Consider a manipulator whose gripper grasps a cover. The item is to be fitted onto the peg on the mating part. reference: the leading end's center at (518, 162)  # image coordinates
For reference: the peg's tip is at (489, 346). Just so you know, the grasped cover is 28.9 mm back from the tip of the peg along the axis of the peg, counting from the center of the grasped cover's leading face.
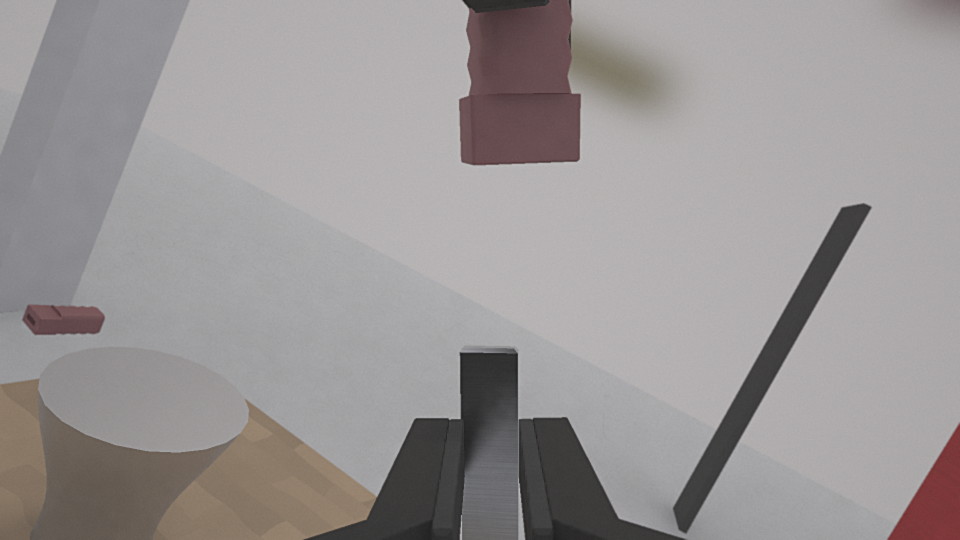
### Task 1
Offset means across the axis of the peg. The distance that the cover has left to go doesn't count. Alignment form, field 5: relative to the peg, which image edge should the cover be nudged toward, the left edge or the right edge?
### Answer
Left edge
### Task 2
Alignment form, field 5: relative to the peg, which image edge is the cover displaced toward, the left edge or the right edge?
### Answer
Right edge
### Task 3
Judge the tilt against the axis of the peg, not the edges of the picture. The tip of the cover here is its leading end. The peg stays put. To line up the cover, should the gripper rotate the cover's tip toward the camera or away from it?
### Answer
Rotate the tip 7° toward the camera.
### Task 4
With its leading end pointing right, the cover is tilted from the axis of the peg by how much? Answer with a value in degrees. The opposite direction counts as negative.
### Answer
1
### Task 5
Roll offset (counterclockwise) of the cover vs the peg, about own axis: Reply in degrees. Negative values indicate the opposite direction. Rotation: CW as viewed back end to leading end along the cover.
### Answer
19
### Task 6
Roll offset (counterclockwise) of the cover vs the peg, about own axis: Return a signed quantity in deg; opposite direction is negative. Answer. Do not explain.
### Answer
19
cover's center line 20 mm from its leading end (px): (517, 21)
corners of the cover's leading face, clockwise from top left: (460, 162), (558, 159), (581, 161), (472, 165)
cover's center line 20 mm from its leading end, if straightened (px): (518, 26)
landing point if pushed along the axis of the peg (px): (518, 347)
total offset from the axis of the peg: 4.7 mm
